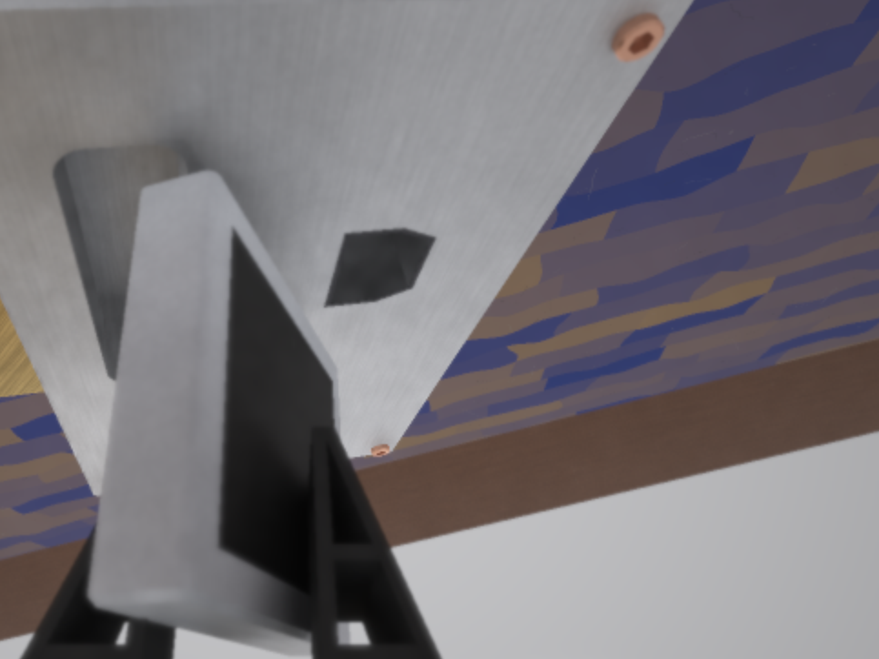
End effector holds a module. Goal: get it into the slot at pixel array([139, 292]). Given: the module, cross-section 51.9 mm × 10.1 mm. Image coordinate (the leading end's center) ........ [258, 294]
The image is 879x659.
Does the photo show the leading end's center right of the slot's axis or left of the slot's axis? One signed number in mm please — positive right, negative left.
17.4
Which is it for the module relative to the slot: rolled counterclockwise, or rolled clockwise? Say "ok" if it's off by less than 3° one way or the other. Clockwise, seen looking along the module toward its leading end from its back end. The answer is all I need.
counterclockwise
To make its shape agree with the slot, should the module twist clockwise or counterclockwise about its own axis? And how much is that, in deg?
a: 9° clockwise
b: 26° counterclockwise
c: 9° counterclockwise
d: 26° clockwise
d
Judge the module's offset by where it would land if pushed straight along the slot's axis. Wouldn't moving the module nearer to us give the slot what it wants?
No
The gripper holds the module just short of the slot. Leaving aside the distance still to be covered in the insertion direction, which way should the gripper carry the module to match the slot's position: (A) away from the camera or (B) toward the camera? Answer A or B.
A
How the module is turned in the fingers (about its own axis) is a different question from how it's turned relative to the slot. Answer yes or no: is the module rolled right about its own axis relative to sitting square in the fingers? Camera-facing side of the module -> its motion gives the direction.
no
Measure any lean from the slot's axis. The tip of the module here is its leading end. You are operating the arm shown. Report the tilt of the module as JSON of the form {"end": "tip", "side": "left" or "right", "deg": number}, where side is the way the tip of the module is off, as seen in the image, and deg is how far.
{"end": "tip", "side": "right", "deg": 11}
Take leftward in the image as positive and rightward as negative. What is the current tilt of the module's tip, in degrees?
-11°
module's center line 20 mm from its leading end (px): [256, 420]
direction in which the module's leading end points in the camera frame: [0.00, -0.88, 0.48]
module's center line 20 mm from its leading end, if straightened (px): [285, 418]
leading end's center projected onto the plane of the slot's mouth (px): [252, 265]
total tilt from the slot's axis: 11°
